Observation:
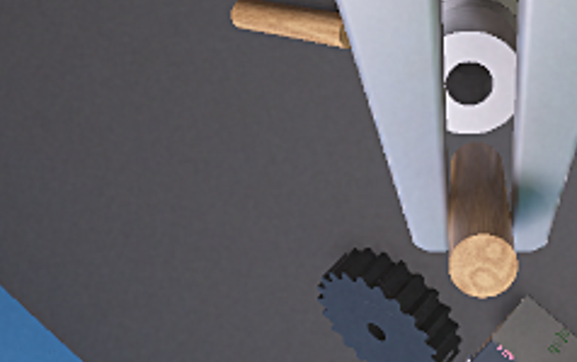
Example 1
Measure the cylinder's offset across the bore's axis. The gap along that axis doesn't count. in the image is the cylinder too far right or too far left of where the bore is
too far right
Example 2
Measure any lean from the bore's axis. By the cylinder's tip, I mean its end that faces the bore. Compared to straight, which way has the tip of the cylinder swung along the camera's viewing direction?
Away from the camera
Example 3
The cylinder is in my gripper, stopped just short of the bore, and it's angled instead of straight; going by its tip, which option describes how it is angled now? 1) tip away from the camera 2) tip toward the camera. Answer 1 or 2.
1
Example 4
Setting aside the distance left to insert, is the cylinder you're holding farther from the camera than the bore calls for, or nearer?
Farther
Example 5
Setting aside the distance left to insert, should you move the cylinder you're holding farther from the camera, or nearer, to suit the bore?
Nearer
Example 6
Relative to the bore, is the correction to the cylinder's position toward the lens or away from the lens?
Toward the lens
